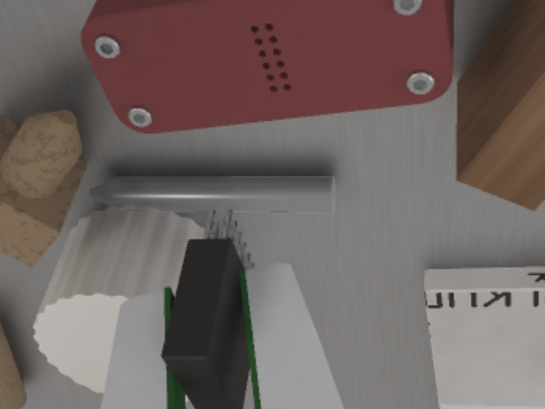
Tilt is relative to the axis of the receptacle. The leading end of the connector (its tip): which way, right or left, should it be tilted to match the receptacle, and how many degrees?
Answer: Right, 2°
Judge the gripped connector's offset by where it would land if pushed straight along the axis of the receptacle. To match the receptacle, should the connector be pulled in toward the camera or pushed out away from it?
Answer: Pulled in
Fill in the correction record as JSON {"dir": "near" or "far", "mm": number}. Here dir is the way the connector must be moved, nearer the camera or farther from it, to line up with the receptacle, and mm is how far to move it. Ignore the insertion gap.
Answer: {"dir": "near", "mm": 2}
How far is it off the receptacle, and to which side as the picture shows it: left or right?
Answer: 1 mm to the right
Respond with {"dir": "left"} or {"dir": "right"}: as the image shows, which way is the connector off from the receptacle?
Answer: {"dir": "right"}
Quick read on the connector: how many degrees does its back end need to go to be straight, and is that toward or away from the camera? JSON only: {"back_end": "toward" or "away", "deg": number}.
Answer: {"back_end": "toward", "deg": 4}
